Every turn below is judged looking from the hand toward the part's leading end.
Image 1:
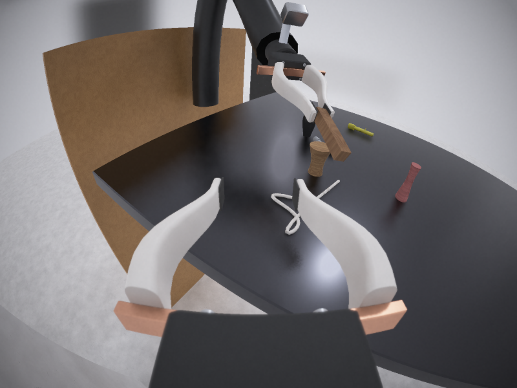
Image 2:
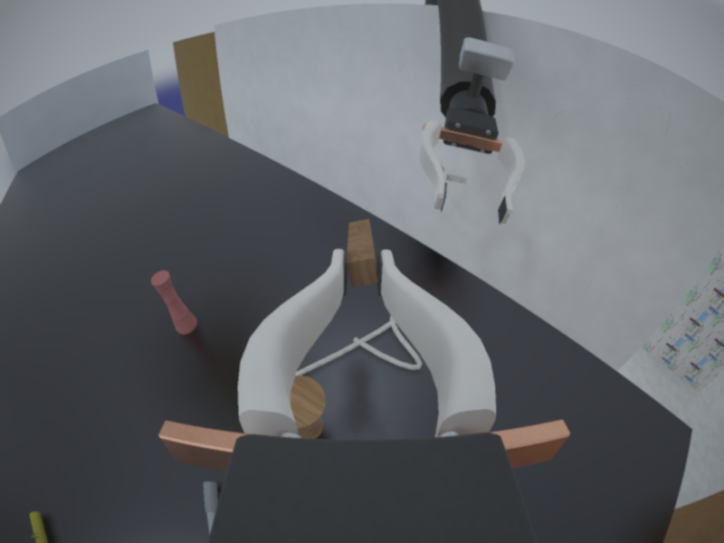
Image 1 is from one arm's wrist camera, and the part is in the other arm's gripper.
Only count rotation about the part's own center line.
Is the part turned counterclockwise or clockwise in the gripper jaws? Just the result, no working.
Counterclockwise
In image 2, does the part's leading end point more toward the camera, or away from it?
Away
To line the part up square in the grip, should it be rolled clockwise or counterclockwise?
Clockwise
